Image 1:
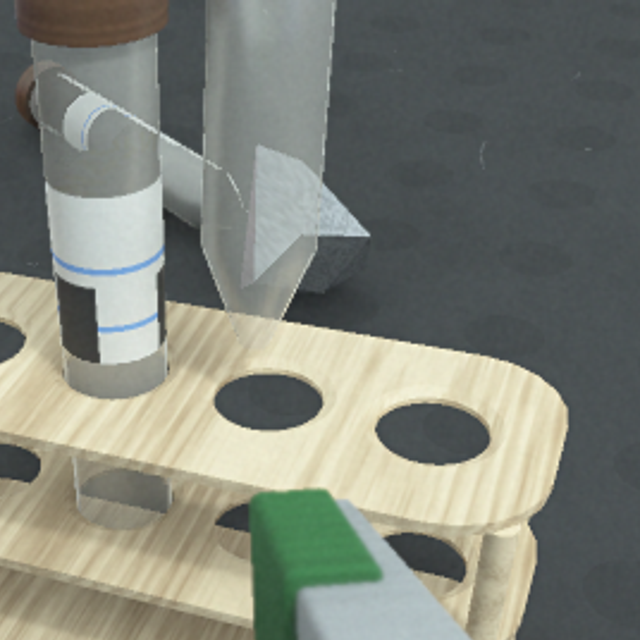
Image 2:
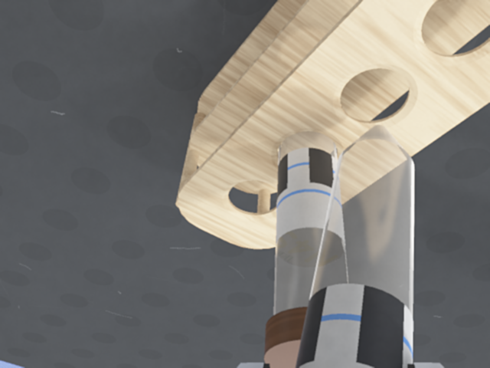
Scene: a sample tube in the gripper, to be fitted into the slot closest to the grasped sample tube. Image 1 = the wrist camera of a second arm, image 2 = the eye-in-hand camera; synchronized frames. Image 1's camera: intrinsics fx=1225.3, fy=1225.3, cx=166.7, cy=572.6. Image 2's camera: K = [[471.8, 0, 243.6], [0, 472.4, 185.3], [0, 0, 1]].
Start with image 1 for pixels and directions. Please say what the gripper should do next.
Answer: Swing the sample tube's tail end 12.6 degrees toward the camera, pivoting on its leading end. Shift the sample tube 3 mm right and 1 mm away from the camera. Then guide it straight in.

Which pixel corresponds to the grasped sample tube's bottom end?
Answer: (253, 345)

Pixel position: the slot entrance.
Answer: (268, 393)

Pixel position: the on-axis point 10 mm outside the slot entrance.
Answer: (270, 341)

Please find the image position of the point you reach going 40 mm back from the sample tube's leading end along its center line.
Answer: (267, 77)

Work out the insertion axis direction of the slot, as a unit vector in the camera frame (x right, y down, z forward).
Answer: [0.03, 0.74, 0.67]

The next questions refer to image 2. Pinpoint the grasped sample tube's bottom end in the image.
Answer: (378, 131)

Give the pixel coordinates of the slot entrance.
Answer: (374, 99)

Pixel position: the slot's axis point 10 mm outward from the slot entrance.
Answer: (379, 123)

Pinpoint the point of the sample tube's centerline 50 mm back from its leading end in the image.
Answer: (362, 283)

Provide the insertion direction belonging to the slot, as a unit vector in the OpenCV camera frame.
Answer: [0.07, -0.74, 0.67]

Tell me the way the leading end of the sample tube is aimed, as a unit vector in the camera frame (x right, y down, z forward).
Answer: [0.27, -0.65, 0.72]

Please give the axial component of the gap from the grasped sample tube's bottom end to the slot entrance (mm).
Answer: 10 mm

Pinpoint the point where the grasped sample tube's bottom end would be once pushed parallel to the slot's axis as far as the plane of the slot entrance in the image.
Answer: (374, 107)

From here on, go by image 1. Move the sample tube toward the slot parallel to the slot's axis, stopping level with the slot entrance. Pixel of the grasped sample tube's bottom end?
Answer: (252, 397)

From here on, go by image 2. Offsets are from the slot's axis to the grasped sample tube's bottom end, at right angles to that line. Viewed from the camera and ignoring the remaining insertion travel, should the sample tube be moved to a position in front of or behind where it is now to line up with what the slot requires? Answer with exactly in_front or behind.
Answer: in_front

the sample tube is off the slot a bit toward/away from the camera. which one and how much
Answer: away, 3 mm

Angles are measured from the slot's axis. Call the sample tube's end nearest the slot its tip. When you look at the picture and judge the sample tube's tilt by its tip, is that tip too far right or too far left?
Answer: The tip is too far right.
